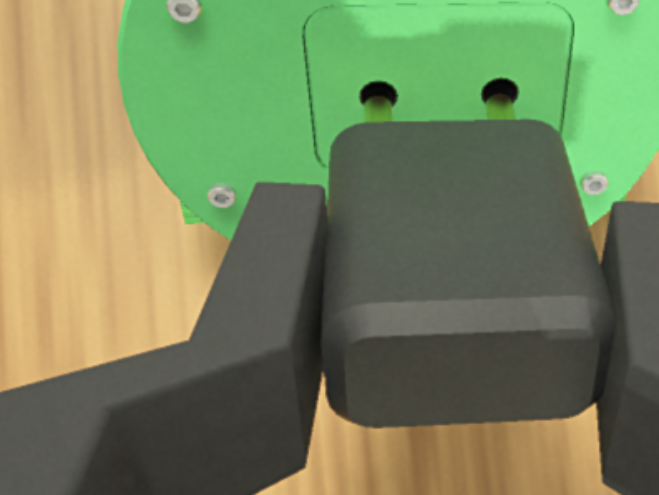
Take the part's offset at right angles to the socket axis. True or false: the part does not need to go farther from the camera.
True
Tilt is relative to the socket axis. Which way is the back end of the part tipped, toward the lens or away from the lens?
Toward the lens
